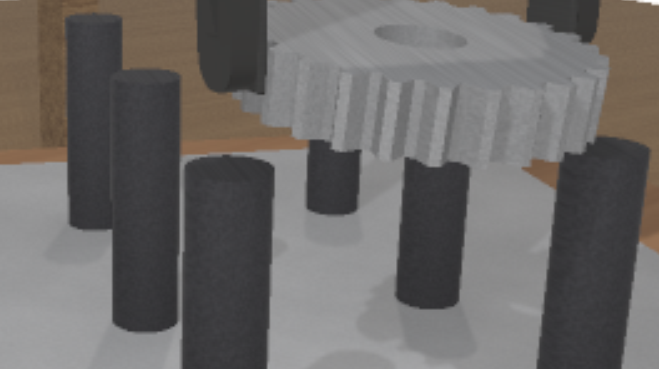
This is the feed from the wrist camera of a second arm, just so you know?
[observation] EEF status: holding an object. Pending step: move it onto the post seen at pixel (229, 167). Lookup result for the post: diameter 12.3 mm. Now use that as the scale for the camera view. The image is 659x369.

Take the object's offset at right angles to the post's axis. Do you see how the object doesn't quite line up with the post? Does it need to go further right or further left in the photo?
It needs to go further left.

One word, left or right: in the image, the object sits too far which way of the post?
right

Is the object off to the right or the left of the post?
It's off to the right.

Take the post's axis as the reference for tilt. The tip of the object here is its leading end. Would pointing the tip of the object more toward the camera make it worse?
No

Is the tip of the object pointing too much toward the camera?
No

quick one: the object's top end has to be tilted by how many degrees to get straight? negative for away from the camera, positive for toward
-3°

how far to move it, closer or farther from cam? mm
closer, 19 mm

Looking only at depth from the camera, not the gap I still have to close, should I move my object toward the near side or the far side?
Toward the near side.

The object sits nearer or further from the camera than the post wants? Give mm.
Further, 19 mm.

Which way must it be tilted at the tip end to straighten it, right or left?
right
